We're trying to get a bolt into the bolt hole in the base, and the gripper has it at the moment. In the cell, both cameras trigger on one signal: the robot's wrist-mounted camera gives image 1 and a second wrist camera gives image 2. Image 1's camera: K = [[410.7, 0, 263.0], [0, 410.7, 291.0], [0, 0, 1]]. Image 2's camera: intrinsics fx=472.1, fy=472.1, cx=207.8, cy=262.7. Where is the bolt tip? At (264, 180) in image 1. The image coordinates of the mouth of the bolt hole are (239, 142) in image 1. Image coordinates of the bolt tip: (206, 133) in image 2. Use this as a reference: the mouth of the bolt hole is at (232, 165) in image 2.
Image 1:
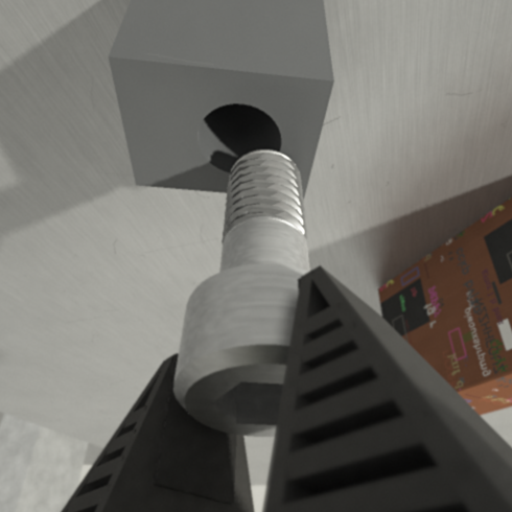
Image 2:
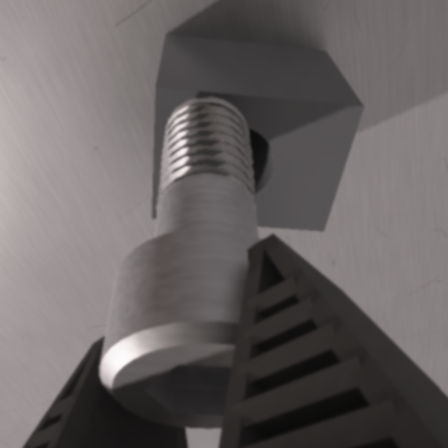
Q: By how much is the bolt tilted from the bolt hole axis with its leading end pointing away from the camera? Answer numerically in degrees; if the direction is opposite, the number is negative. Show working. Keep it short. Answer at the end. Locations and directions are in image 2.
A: Leading end at (206, 133)
50 mm back along its center line: (206, 375)
If it were straight, that would be at (213, 336)
The difference has a component of 42.1 px away from the camera
At about 5.61 px/mm, that's 42.1 / 5.61 = 7.5 mm
Its rear end leans asin(7.5 / 50) = 9° that way, so its leading end points towards the camera
=> -9
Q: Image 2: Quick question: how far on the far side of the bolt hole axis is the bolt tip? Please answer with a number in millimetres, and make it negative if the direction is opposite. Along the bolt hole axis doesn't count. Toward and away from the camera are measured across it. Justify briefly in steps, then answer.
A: Image 2: leading end at (206, 133), bolt hole at (232, 165)
Image 1: leading end at (264, 180), bolt hole at (239, 142)
Let g be the gap along the axis, d the offset away from image 2's camera, and s the offset to the right in image 2
s ≈ -4.4 mm
In image 2 it looks -6.5 mm out along the axis: 0.48 g + 0.87 d + 0.04 s = -6.5
In image 1 it looks 7.3 mm out along the axis: 0.62 g - 0.77 d + 0.15 s = 7.3
Solving: g = 2.3 mm, d = -8.5 mm
=> -8.5
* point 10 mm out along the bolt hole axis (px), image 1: (237, 176)
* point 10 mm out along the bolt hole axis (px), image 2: (235, 191)
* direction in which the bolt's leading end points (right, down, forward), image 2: [0.00, -0.76, 0.66]
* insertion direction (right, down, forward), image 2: [-0.02, -0.65, 0.76]
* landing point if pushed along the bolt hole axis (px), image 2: (206, 128)
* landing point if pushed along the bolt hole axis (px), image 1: (264, 173)
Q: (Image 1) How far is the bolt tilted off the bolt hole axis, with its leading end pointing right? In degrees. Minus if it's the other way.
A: 0
